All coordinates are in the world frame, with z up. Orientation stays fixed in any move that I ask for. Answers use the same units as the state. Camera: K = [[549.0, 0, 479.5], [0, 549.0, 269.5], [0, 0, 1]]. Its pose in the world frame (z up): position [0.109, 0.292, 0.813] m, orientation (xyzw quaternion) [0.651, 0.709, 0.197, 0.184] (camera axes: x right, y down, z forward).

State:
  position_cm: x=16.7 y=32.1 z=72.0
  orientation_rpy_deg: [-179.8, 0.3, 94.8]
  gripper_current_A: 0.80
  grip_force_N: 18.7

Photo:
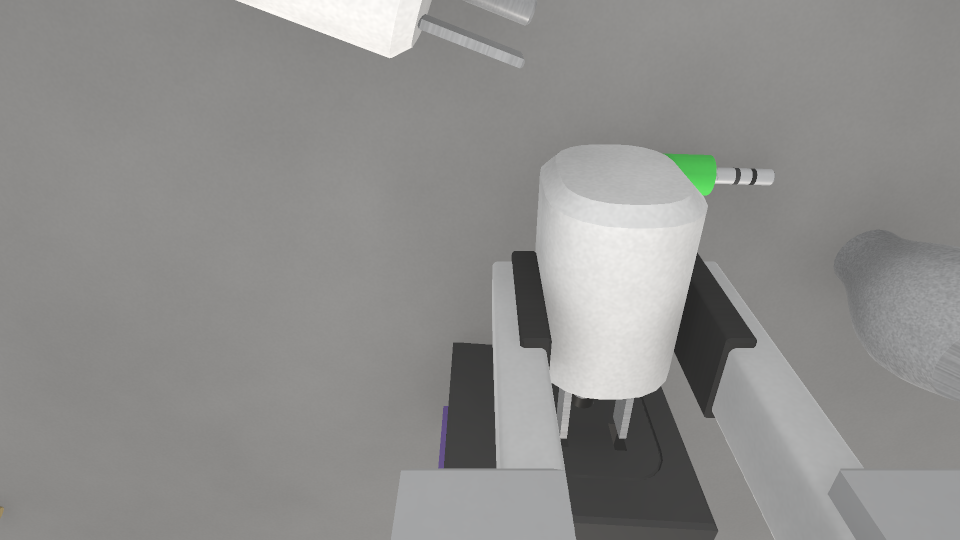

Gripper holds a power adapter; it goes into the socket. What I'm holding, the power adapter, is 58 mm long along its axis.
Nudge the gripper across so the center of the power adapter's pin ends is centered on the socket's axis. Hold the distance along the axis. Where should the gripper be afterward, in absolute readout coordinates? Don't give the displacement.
x=16.7 y=32.1 z=72.0
